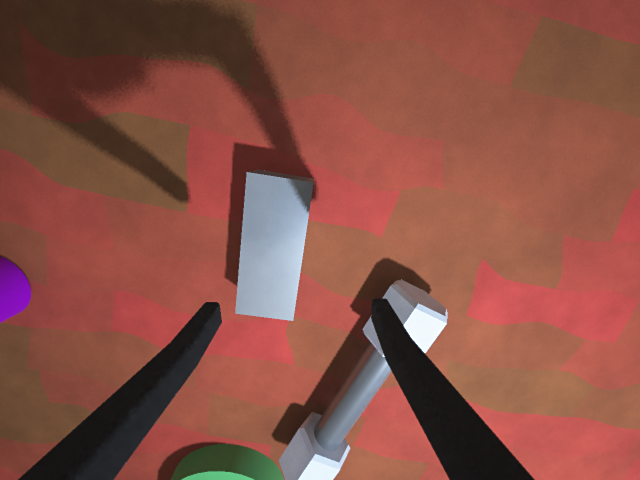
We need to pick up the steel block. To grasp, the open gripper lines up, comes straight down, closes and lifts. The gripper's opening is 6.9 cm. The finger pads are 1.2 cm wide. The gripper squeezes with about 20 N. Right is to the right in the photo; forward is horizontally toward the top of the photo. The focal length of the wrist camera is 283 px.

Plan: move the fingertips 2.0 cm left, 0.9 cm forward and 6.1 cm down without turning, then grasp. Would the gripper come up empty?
No

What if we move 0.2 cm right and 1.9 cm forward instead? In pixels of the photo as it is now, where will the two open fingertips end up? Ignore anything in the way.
(220, 274) and (377, 271)

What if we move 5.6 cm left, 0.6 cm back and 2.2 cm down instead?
(130, 302) and (259, 300)
